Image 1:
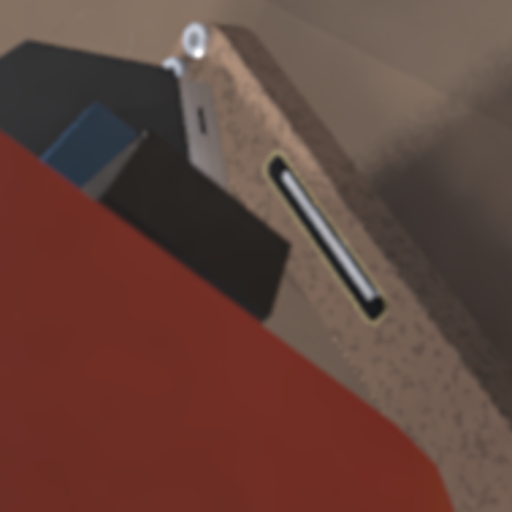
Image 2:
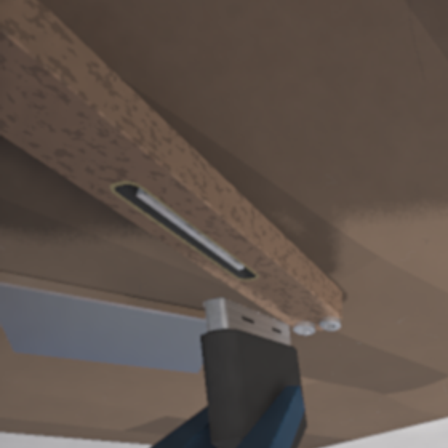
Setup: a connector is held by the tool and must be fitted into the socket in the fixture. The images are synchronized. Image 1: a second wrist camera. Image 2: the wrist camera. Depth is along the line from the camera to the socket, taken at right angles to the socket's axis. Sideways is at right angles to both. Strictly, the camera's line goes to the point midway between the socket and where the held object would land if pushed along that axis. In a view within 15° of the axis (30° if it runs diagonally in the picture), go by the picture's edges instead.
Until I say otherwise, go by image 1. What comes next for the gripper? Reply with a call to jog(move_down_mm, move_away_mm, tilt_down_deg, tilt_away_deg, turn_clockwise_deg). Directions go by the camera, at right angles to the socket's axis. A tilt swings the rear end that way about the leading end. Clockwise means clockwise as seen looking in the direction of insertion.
jog(14.8, -11.2, 13, -11, -11)
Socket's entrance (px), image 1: [323, 233]
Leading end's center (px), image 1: [219, 167]
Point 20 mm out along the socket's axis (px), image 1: [237, 258]
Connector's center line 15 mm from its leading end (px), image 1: [133, 159]
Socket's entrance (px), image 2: [196, 239]
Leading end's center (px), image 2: [252, 314]
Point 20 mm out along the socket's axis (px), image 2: [179, 315]
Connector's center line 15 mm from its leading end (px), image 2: [259, 370]
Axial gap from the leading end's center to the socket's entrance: 10.9 mm
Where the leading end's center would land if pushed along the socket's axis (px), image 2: [257, 279]
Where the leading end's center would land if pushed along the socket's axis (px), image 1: [264, 161]
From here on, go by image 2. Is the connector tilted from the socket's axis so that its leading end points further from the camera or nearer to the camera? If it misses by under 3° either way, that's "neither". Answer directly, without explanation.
Nearer
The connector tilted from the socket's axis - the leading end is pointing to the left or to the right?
Left
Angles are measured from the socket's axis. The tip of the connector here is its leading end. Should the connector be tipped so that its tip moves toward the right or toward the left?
Its tip should move toward the right.
